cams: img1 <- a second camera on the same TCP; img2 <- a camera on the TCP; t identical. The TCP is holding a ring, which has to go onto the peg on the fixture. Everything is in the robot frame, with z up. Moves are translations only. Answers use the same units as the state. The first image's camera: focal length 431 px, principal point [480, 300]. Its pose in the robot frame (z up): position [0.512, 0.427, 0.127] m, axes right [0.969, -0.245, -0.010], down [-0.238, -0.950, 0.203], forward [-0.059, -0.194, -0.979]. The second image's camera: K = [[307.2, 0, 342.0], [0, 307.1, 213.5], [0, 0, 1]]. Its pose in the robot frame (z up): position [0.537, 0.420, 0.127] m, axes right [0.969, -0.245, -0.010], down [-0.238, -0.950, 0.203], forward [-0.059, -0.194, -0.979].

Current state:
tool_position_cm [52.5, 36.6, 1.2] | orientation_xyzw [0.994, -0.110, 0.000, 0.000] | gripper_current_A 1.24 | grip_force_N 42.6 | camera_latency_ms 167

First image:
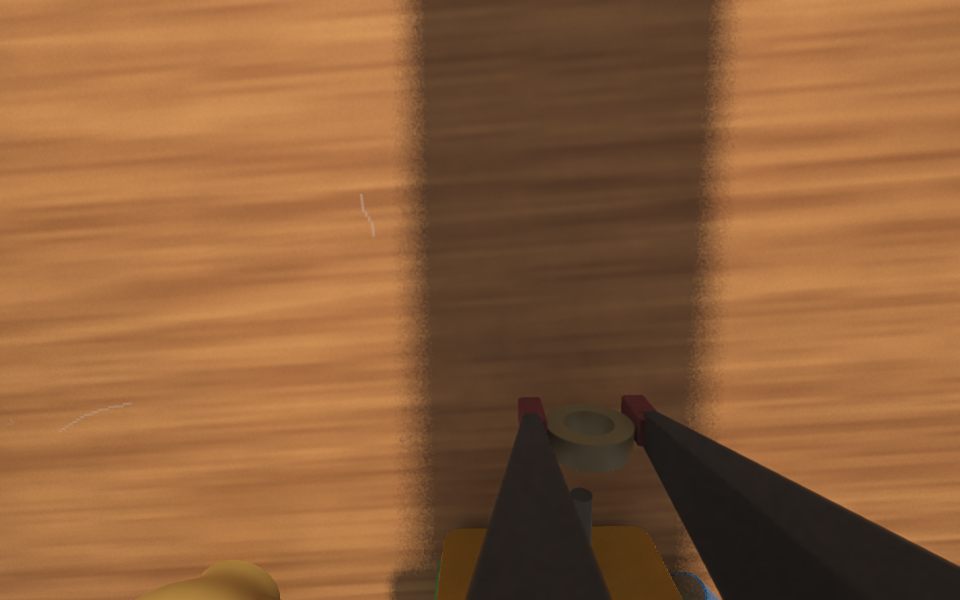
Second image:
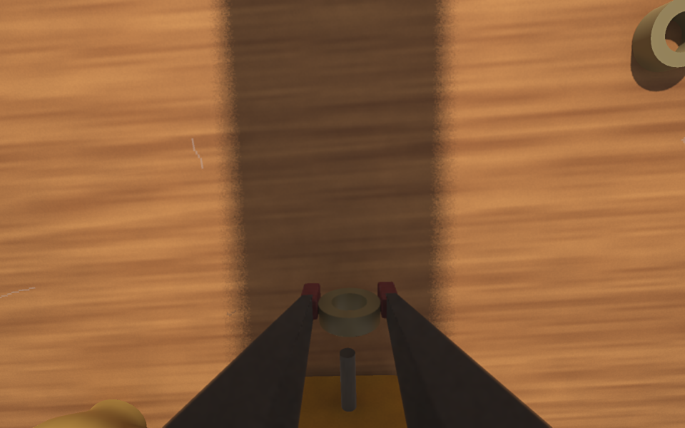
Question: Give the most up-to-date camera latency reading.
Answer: 167 ms
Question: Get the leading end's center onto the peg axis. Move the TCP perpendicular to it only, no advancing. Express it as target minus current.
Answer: [-0.1, 0.0, -0.1]
